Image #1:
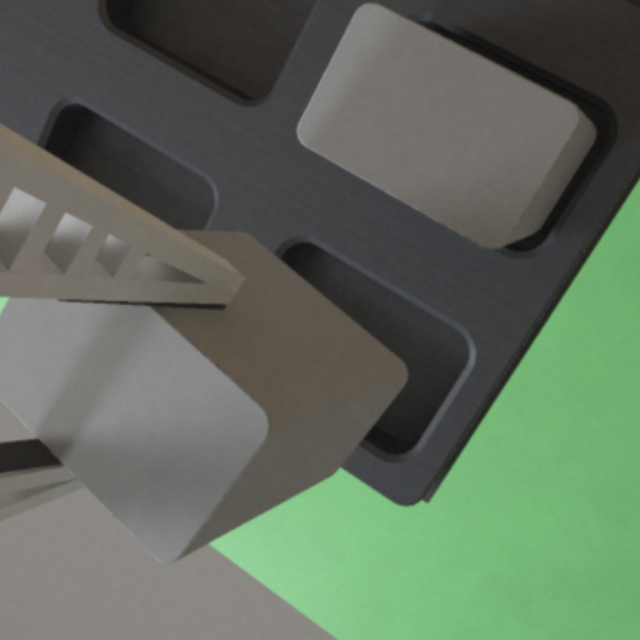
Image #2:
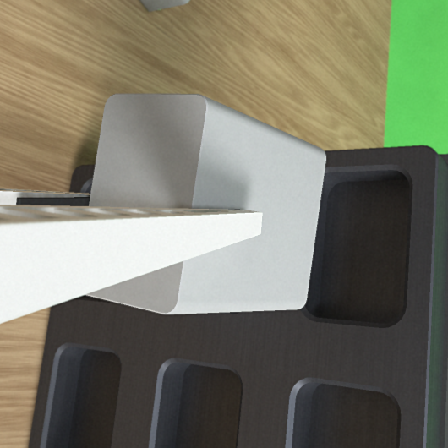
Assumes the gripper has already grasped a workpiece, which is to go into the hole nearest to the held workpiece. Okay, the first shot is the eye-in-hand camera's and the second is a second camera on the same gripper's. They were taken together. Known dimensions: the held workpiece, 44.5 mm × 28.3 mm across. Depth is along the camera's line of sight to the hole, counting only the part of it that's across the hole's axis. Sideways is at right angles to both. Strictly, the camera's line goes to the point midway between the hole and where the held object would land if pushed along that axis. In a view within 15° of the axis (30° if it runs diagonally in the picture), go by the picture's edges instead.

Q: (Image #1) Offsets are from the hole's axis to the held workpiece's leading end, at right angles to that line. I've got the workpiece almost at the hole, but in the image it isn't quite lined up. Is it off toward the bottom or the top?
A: top

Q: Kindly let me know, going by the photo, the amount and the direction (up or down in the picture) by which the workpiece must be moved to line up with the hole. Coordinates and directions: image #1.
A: Down, 5.4 mm

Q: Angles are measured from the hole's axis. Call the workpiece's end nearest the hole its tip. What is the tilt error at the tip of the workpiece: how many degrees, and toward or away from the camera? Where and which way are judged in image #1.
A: 3° toward the camera

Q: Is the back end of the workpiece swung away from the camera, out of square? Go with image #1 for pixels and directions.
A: Yes

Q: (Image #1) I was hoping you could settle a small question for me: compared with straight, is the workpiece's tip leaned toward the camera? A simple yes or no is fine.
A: Yes

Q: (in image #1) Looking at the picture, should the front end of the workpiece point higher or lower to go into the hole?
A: higher

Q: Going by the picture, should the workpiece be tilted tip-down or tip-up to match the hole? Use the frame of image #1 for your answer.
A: tip-up

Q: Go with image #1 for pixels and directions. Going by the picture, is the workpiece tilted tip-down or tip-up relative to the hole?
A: tip-down

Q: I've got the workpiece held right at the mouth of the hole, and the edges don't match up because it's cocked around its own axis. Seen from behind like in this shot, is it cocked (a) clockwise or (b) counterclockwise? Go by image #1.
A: a

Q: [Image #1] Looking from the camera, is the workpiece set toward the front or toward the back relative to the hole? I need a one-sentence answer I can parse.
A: It is set toward the front.
